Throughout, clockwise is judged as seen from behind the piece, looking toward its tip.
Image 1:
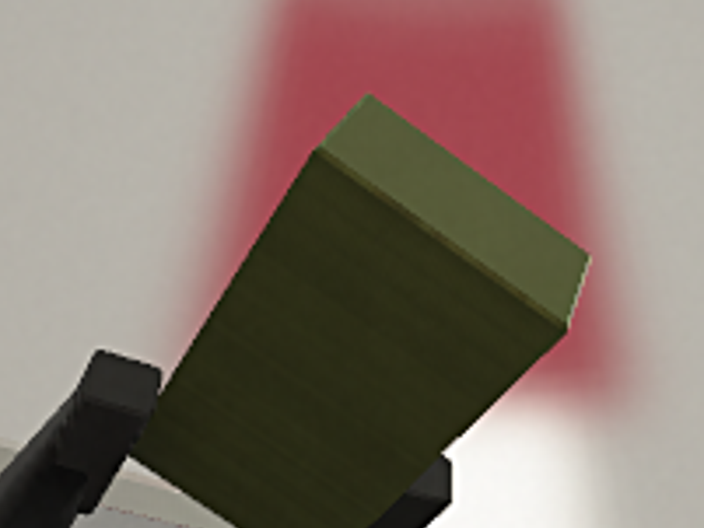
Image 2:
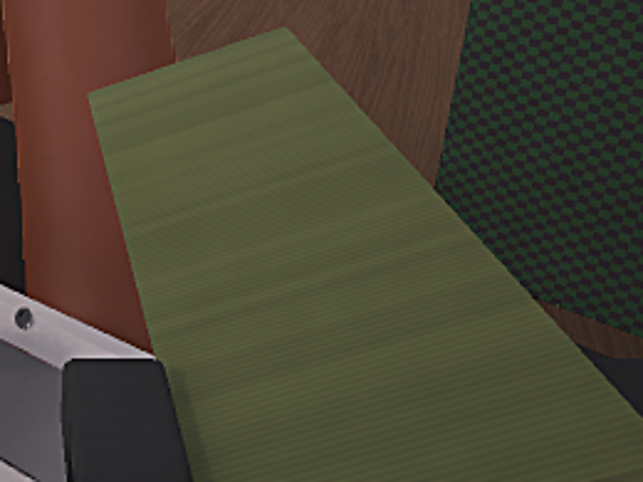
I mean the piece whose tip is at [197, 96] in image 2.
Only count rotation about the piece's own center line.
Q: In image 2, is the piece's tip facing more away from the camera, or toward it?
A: away
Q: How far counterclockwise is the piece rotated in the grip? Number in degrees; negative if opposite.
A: 21
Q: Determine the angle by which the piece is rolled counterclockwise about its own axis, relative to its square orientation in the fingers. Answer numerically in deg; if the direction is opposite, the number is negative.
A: 21
